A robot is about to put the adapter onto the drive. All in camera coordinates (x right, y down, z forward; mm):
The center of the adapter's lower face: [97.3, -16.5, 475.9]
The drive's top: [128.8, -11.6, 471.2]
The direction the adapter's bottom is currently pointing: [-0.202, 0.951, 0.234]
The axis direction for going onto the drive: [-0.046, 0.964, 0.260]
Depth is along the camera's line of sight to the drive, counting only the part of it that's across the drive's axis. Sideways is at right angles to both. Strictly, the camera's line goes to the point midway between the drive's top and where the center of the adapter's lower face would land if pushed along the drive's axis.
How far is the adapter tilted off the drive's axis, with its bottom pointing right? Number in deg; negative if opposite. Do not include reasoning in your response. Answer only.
-8

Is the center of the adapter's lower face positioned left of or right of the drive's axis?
Left

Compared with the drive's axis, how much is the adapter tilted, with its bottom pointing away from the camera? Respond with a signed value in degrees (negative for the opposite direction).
-3
